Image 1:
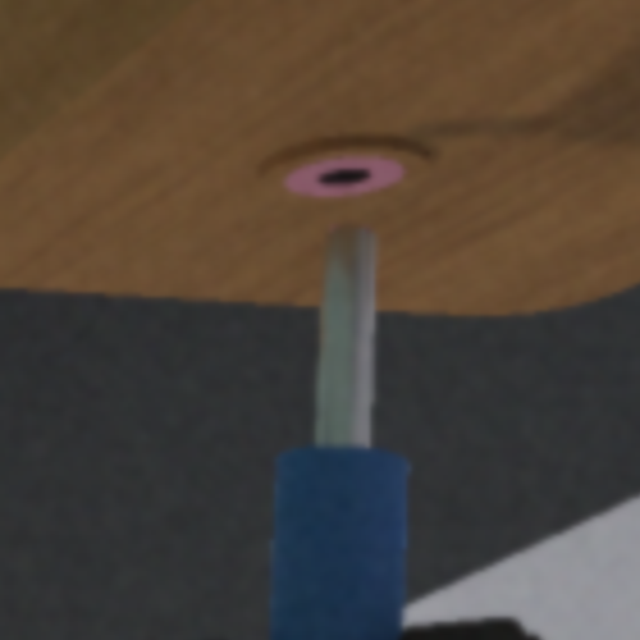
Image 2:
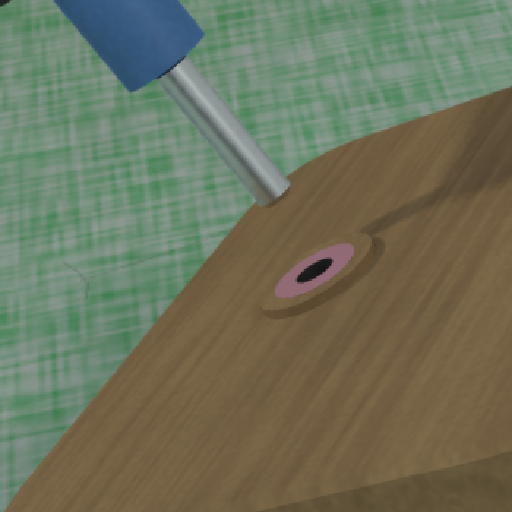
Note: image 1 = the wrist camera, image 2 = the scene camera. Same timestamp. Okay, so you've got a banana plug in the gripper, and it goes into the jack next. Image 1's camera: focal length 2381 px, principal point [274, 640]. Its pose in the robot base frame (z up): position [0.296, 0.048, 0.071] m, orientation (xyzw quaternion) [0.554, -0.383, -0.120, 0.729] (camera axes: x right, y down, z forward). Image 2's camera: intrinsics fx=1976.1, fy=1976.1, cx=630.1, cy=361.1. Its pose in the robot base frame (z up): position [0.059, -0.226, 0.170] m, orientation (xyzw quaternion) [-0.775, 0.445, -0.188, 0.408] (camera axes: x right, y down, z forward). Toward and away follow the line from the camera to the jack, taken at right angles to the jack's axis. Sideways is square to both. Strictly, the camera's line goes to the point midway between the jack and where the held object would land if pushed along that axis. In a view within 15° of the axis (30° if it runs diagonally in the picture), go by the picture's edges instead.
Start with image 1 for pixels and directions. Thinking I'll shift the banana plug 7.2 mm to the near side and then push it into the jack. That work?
No. That move goes the wrong way. Swing the banana plug's rear end 7° right and 4° to the far side, pivoting on its tip. Move the banana plug 7.2 mm to the far side. Then guide it straight in.
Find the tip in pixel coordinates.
[350, 229]
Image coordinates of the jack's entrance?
[344, 176]
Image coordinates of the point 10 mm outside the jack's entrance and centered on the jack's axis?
[356, 301]
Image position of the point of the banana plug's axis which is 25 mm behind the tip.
[338, 555]
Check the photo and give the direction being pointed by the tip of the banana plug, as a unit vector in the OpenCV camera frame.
[0.04, -0.98, 0.18]
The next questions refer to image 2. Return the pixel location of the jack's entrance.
[314, 270]
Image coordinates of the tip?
[278, 199]
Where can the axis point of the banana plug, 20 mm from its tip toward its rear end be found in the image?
[154, 46]
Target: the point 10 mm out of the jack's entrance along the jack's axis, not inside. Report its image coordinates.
[263, 191]
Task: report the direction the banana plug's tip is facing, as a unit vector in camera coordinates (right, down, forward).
[0.56, 0.74, 0.37]
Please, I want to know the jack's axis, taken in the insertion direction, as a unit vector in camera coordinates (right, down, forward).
[0.45, 0.78, 0.44]
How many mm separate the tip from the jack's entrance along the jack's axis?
6.3 mm
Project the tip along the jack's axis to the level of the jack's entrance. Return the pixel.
[310, 247]
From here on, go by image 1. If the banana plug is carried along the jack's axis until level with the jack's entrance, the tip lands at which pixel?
[342, 147]
